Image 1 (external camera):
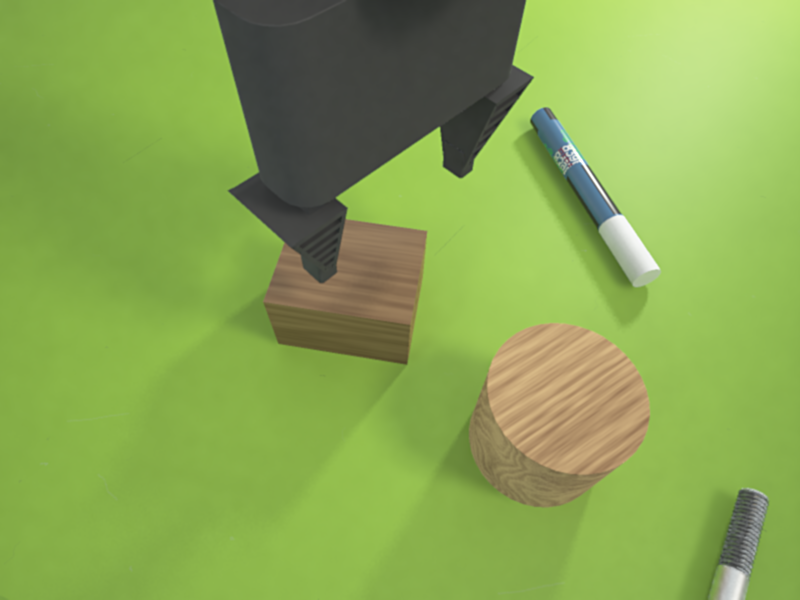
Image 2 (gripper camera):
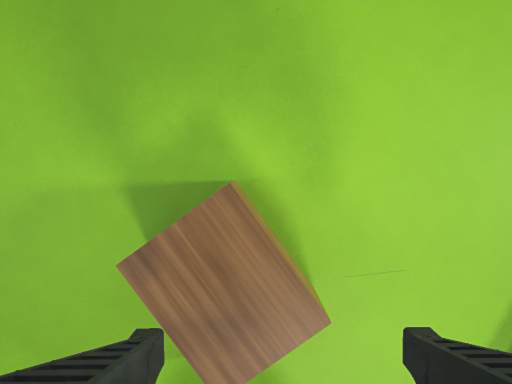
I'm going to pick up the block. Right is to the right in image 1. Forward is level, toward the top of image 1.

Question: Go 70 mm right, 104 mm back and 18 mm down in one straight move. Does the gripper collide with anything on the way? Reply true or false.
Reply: true
